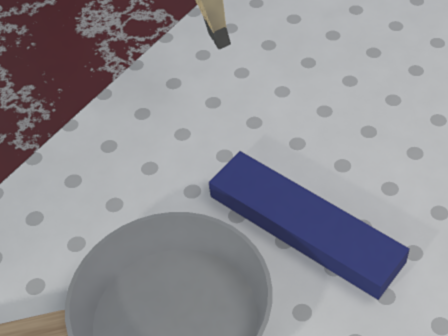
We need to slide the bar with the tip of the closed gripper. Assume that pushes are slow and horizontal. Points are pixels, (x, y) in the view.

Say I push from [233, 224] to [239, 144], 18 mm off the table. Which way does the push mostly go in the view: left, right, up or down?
up

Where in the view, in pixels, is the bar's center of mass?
[305, 221]

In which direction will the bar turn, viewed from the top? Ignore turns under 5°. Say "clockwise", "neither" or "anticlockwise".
clockwise
